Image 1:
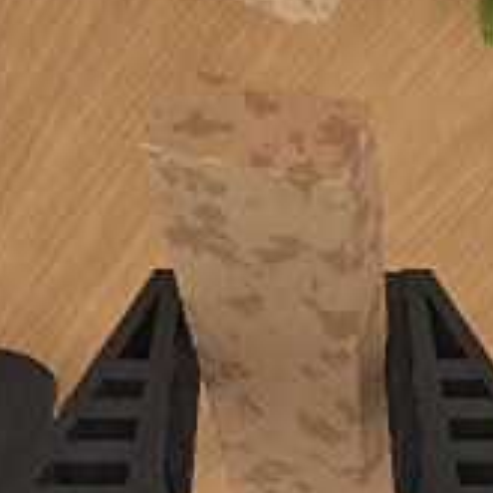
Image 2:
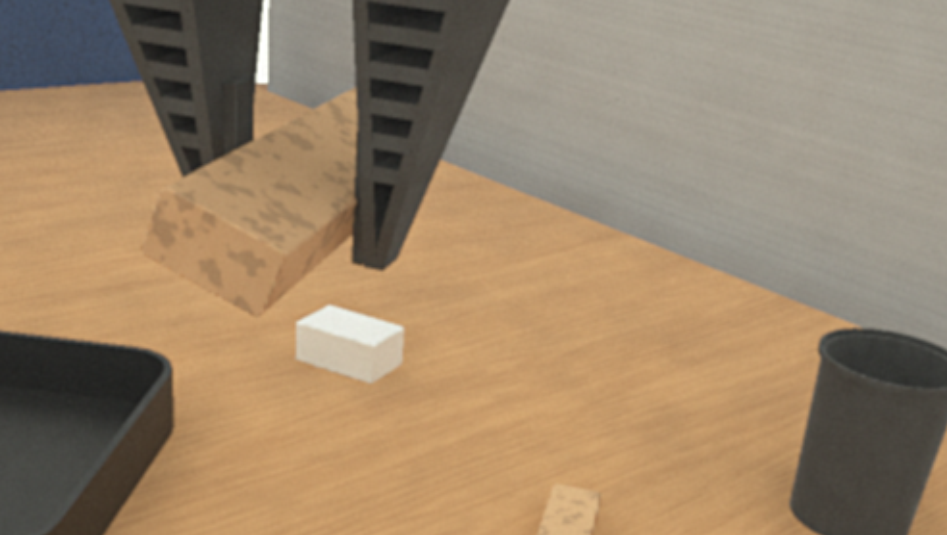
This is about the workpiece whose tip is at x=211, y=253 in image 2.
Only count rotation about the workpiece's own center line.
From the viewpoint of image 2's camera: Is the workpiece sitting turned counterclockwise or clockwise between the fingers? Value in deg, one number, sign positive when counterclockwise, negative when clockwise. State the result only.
-20.7

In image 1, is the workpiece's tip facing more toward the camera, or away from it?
Toward

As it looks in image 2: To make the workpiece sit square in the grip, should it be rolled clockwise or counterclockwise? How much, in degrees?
Counterclockwise, 20.7°
